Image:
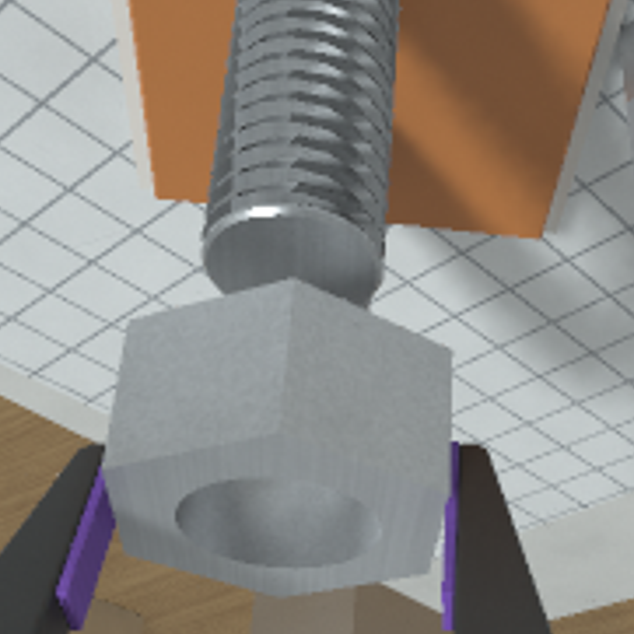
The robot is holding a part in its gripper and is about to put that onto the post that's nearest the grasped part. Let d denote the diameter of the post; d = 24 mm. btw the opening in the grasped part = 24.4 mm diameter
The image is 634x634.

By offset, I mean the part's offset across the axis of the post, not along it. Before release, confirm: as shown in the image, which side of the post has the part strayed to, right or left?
Right
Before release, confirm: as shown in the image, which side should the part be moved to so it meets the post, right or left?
Left
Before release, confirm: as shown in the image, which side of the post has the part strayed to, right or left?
Right
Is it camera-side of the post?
No.
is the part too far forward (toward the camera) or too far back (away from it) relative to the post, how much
too far back, 5.8 mm
